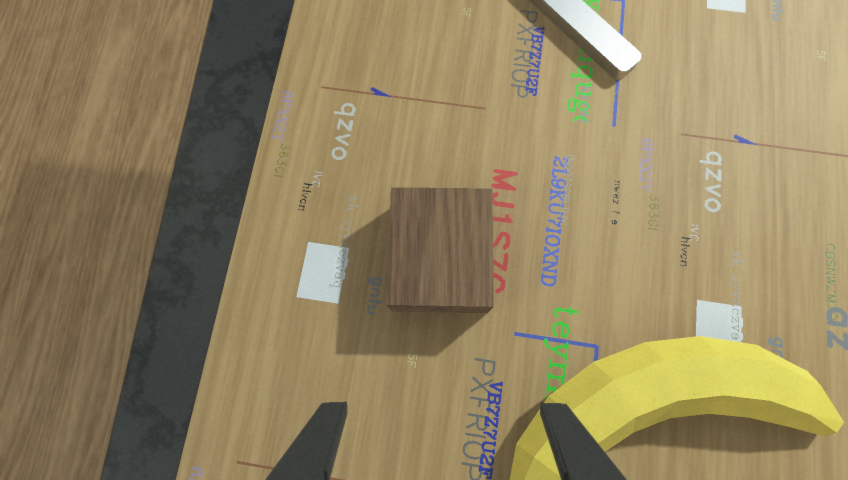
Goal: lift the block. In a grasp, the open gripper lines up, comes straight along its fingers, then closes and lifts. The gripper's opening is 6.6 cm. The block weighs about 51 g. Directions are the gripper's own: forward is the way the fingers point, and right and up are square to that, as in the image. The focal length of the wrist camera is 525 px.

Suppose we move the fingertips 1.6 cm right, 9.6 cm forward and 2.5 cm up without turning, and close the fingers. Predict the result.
A finger hits the block on the way in.

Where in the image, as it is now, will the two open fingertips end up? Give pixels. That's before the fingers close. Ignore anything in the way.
(407, 253) and (538, 252)

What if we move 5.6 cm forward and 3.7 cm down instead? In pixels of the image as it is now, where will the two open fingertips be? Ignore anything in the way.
(370, 406) and (512, 406)

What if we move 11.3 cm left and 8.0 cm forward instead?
(147, 311) and (279, 311)

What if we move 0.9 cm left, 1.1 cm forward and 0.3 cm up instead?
(327, 381) and (510, 382)

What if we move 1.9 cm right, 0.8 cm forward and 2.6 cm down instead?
(406, 457) and (585, 458)

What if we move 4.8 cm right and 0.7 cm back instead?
(488, 420) and (691, 421)
